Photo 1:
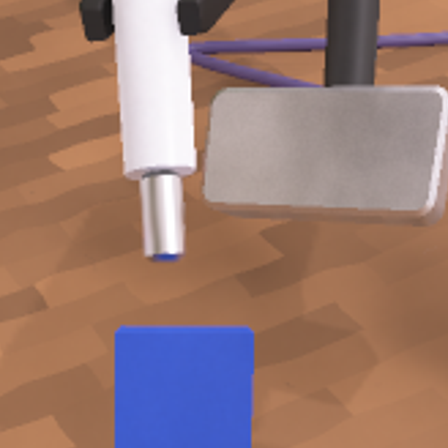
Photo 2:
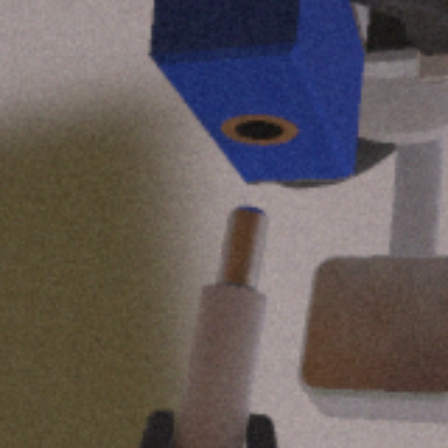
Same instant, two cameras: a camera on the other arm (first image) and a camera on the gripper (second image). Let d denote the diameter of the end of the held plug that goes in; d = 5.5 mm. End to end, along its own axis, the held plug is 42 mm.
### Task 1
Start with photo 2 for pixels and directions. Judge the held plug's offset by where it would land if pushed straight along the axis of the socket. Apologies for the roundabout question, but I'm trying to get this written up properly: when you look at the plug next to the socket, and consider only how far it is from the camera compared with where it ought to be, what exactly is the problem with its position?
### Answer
It's too far from the camera
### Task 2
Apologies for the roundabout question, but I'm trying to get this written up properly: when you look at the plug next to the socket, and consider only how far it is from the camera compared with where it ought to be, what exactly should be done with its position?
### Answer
Move it closer to the camera
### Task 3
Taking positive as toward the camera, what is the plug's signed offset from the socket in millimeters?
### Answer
-6.2 mm
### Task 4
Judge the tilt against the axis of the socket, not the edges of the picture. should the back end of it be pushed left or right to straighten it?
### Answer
right
